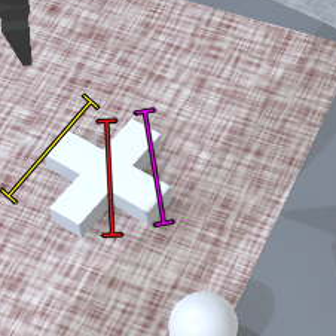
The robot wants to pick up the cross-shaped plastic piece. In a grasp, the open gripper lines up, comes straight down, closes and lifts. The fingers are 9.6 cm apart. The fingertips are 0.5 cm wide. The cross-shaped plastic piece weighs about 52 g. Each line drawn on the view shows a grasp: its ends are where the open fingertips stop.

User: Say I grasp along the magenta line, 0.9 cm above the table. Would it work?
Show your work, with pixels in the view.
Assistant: Open fingertips: (144, 111) and (163, 223)
Way in: clear.
The fingers overlap it by 0.6 cm from their tips.
They meet a corner or a slope.
That's too steep for friction to hold.
Answer: No.
